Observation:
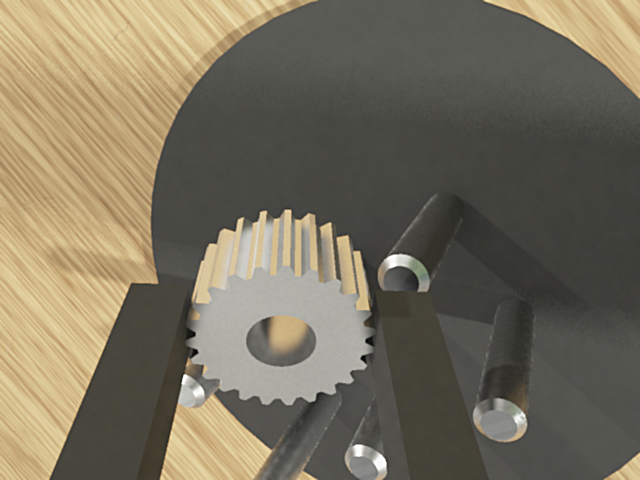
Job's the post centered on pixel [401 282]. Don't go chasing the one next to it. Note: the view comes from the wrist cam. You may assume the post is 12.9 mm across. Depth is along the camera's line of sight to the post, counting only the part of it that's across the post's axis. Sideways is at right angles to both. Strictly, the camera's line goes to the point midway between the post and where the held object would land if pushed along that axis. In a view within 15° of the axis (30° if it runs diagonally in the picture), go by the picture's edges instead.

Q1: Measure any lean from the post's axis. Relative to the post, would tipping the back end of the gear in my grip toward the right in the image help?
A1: No
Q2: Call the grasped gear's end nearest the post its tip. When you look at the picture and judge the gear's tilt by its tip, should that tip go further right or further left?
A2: The tip should go further right.
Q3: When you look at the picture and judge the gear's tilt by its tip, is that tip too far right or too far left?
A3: The tip is too far left.
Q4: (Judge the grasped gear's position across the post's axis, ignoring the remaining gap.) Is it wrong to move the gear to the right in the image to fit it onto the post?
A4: No
